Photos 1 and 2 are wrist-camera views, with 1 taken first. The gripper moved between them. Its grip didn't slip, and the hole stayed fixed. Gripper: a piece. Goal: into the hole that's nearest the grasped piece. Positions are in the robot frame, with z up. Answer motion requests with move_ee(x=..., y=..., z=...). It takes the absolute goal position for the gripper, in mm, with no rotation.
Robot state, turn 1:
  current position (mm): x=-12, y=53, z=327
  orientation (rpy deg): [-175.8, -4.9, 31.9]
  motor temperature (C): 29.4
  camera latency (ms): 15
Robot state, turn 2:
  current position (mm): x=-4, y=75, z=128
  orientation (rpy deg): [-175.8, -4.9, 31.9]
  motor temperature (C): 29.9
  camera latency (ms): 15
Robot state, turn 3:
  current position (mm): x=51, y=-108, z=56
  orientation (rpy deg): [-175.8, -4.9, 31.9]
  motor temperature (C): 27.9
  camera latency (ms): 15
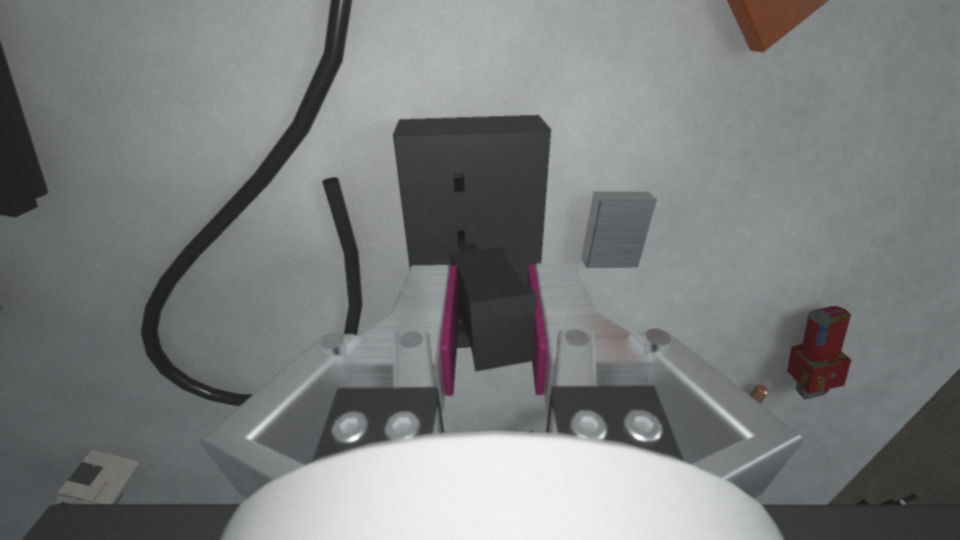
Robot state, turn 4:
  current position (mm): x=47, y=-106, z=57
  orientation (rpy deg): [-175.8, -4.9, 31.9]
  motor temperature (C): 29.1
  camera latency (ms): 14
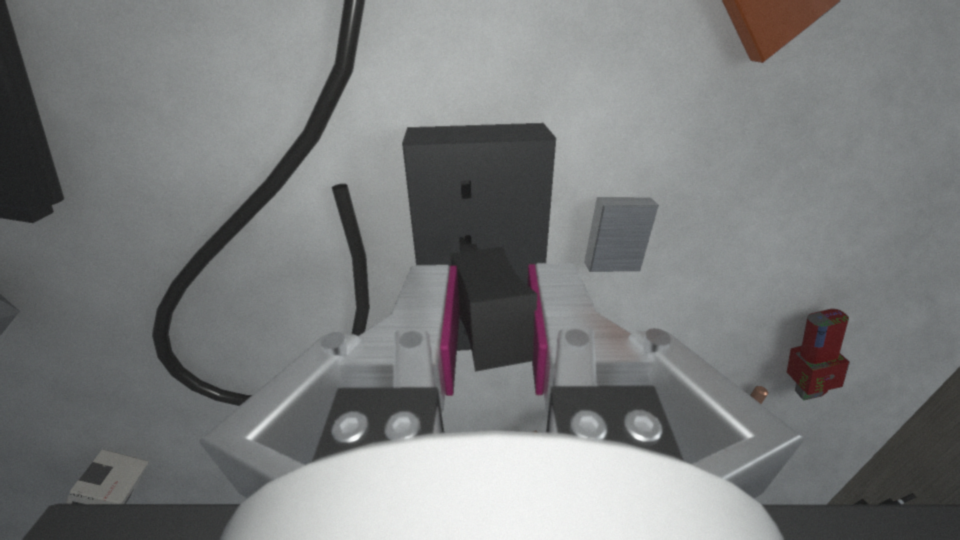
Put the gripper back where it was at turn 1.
move_ee(x=-12, y=53, z=327)
